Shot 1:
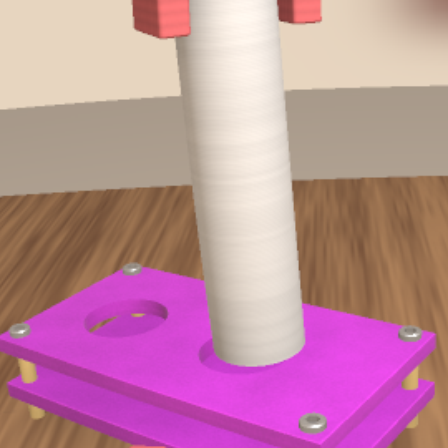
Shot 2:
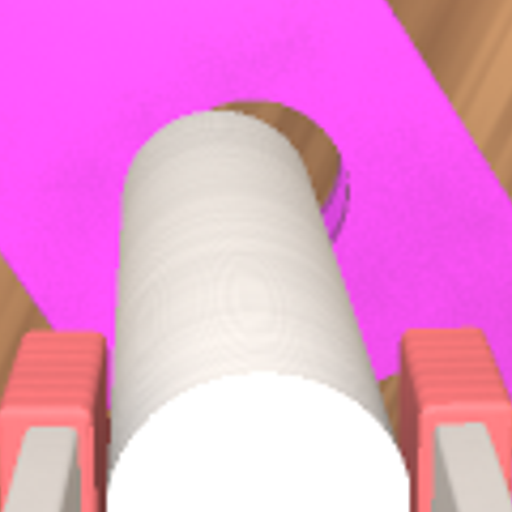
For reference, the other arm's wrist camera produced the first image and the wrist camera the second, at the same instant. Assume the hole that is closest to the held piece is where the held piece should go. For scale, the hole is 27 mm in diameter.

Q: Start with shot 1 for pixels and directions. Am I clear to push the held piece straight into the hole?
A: Not yet. Move the held piece 4 mm left and 3 mm towards the camera. Then slide it straight in.
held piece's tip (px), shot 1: [259, 343]
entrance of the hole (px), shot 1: [245, 350]
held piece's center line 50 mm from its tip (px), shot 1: [241, 176]
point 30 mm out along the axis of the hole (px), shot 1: [237, 252]
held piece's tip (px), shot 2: [217, 203]
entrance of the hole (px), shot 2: [251, 194]
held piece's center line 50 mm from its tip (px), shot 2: [232, 319]
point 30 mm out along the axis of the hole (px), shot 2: [257, 257]
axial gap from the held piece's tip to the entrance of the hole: 1 mm
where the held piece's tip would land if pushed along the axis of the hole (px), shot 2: [217, 202]
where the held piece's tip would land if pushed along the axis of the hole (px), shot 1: [259, 345]
